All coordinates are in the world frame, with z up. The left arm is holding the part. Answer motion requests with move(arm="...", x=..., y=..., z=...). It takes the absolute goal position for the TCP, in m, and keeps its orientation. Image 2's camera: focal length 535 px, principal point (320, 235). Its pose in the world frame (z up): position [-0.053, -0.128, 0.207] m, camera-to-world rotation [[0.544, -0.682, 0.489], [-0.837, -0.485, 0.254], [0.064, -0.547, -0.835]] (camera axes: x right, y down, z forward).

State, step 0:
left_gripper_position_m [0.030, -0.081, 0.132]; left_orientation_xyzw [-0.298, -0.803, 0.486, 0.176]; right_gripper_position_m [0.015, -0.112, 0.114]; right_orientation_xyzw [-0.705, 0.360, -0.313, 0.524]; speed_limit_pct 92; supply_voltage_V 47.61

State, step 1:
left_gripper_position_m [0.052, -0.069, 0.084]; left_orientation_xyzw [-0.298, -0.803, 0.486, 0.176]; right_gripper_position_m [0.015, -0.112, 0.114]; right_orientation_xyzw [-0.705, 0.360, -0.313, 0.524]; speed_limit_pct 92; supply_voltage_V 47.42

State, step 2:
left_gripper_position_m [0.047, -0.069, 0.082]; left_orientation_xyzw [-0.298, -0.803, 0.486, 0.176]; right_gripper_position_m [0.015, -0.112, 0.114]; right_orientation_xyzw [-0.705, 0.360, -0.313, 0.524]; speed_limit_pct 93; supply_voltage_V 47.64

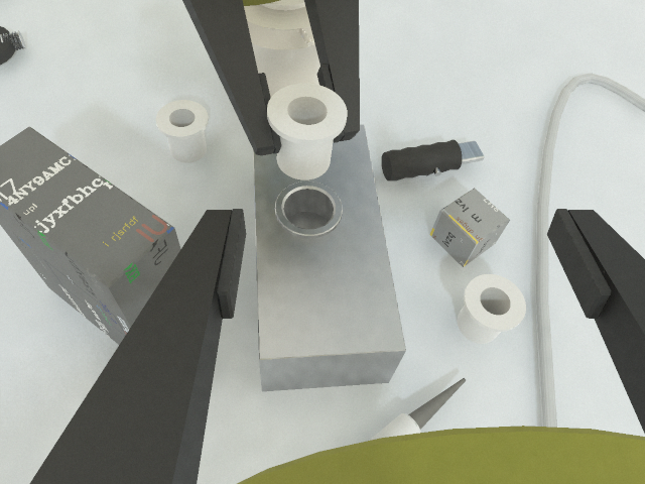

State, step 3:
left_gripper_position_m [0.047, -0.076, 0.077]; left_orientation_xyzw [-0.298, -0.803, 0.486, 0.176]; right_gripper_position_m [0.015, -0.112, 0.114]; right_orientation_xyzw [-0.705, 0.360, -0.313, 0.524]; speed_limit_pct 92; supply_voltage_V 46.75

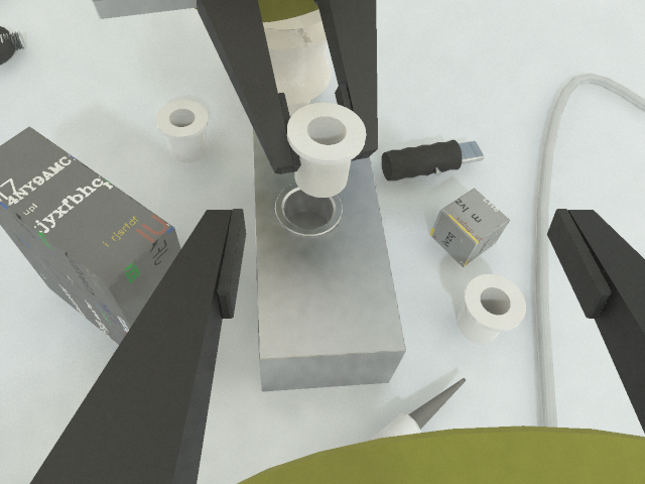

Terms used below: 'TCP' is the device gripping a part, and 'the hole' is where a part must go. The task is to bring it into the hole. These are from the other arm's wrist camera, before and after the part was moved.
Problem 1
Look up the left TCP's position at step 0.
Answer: [0.030, -0.081, 0.132]
